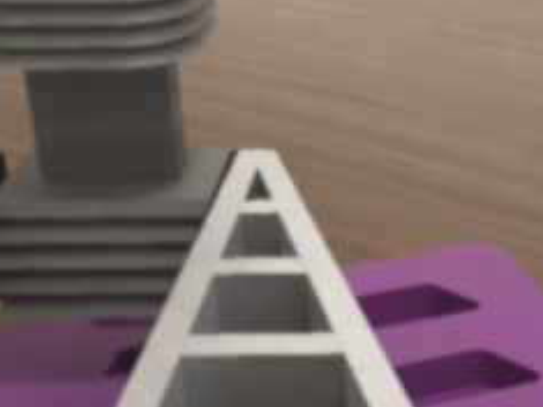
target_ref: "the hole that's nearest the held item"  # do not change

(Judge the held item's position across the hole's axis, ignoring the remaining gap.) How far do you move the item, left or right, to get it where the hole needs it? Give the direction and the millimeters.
2.4 mm right
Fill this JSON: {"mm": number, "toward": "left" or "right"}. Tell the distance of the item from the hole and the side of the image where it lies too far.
{"mm": 2.4, "toward": "left"}
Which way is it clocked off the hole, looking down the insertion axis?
Clockwise
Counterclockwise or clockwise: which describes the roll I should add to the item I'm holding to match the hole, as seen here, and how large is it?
Counterclockwise, 20°.
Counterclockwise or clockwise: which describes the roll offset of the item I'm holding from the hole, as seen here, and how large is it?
Clockwise, 20°.
